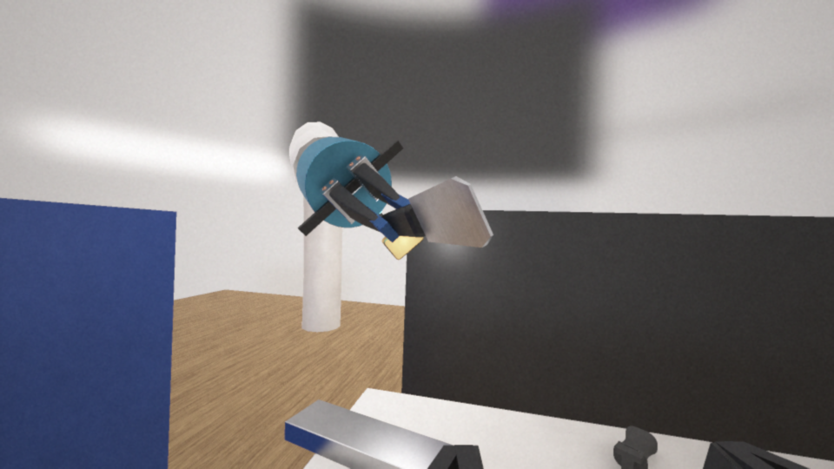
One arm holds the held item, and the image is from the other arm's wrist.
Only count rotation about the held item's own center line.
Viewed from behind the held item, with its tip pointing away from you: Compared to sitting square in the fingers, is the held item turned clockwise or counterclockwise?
Counterclockwise
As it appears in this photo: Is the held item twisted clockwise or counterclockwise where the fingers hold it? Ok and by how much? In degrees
Clockwise, 17°
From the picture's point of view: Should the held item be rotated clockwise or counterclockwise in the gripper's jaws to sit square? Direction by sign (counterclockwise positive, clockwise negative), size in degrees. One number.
17
